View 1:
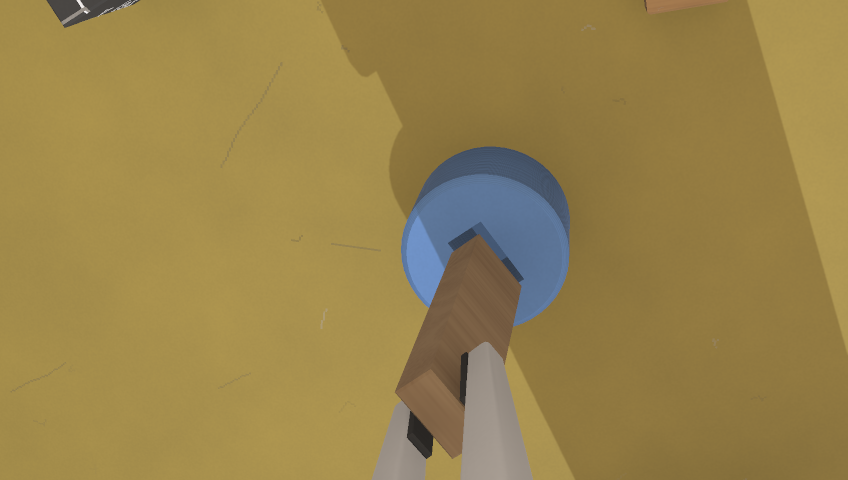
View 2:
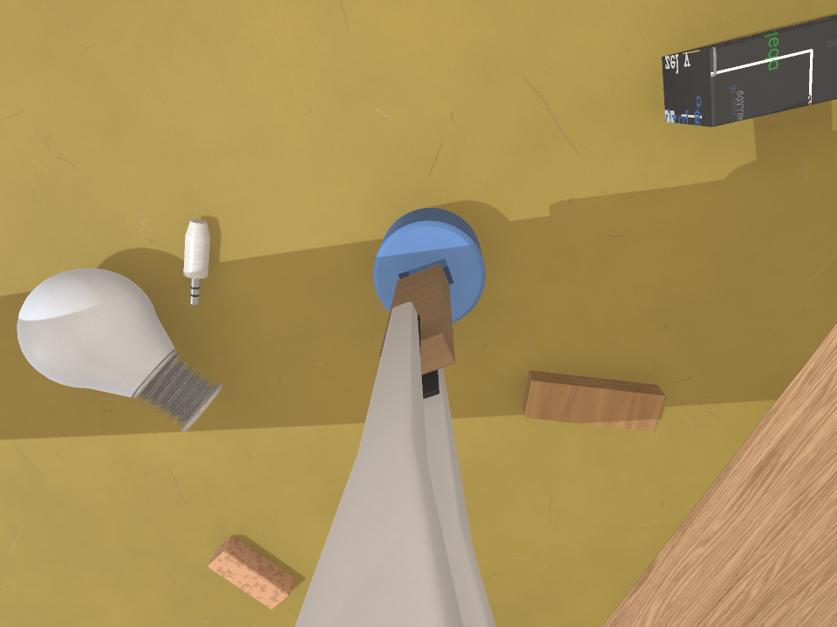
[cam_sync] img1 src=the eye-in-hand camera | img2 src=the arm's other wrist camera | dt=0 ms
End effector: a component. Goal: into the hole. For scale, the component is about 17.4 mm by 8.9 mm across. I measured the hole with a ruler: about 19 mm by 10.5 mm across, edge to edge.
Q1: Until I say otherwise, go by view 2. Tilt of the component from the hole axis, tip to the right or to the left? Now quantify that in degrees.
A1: 0°
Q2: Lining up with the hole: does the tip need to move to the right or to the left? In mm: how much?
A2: Right, 0.9 mm
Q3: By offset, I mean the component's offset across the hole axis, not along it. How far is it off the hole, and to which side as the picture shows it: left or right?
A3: 0.9 mm to the left
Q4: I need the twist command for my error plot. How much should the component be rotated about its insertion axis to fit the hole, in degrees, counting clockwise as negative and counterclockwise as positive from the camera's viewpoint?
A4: -2°
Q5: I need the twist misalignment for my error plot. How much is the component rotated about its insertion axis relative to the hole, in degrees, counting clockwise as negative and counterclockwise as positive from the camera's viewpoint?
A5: 2°
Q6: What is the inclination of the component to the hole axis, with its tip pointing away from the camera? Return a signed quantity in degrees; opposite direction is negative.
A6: 2
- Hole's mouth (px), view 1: [486, 261]
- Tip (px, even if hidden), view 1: [486, 268]
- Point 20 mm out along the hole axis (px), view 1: [478, 294]
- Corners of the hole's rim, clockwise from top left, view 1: [447, 243], [480, 221], [524, 279], [491, 299]
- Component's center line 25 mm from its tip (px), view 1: [473, 311]
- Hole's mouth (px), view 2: [426, 278]
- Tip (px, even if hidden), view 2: [423, 282]
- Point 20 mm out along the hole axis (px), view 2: [424, 296]
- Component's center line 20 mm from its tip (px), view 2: [422, 298]
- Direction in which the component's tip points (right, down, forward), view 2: [0.03, -0.34, 0.94]
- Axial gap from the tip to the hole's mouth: 3.1 mm
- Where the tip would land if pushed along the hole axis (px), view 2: [423, 279]
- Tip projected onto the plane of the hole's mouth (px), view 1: [487, 263]
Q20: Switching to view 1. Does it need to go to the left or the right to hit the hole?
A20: left
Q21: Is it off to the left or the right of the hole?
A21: right
